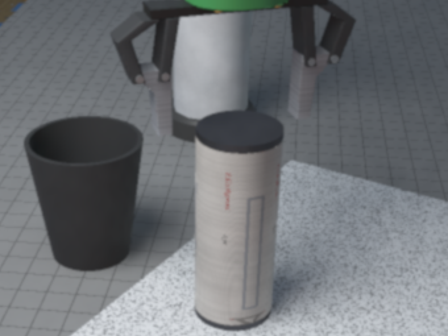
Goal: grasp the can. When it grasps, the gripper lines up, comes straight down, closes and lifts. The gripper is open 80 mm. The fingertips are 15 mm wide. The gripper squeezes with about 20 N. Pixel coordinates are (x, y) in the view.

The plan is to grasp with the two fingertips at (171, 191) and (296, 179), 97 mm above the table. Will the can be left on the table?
No.
